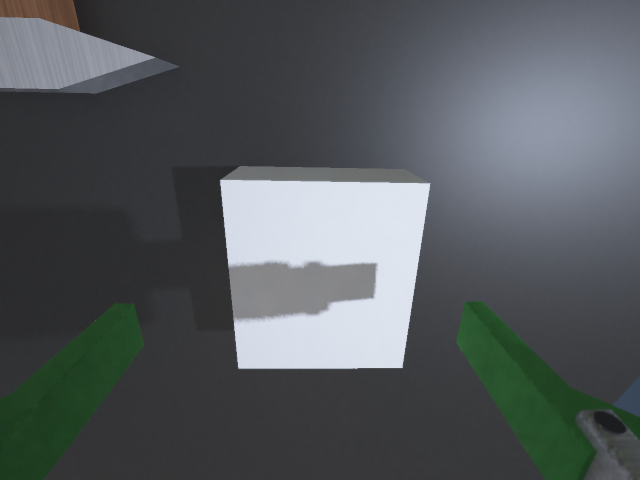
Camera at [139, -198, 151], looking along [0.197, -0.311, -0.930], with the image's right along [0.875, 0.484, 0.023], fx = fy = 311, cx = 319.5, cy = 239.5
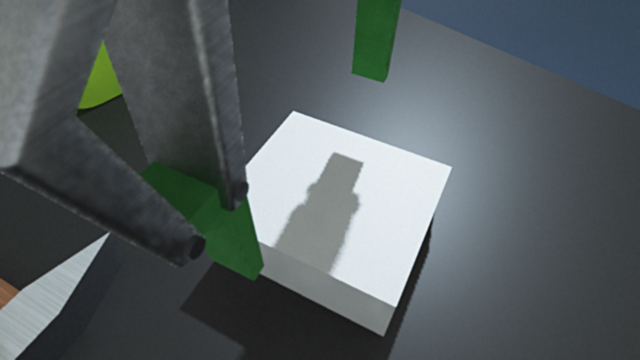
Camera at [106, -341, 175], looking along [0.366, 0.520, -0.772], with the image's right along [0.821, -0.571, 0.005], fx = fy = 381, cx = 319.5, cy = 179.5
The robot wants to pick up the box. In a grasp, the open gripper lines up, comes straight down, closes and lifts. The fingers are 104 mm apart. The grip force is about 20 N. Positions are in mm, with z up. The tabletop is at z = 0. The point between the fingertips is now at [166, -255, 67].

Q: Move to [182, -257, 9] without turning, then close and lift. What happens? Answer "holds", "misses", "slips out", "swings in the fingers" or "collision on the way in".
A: holds

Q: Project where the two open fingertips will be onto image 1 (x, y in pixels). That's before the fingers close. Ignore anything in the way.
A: [229, 270] and [431, 269]
